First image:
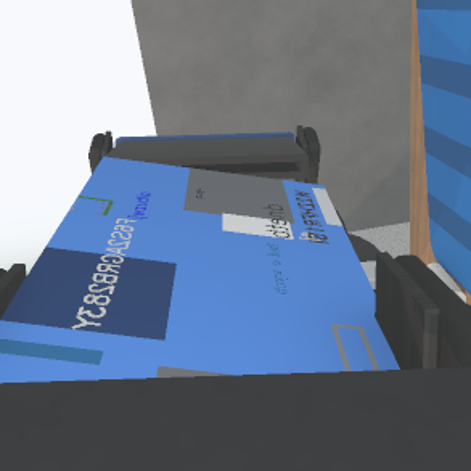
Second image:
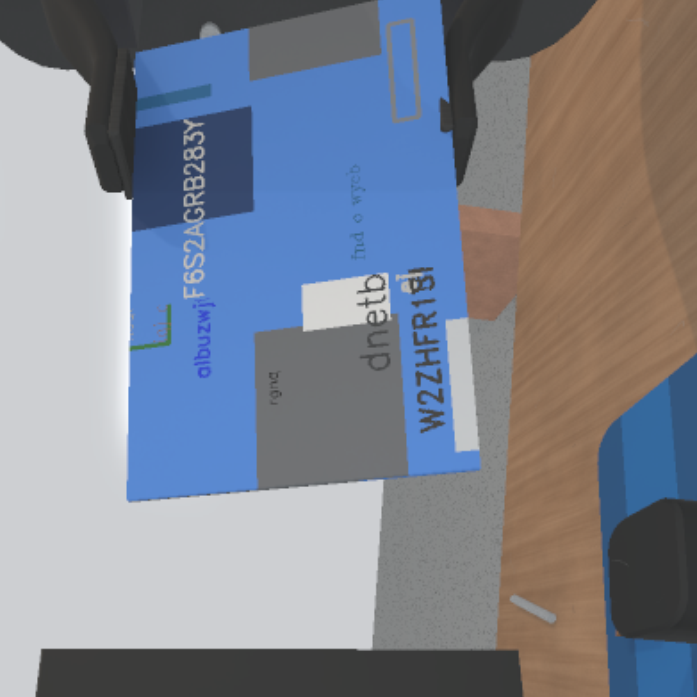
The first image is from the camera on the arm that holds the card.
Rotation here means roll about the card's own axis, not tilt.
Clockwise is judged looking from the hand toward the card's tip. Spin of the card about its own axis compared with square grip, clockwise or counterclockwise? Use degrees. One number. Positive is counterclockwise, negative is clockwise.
-9
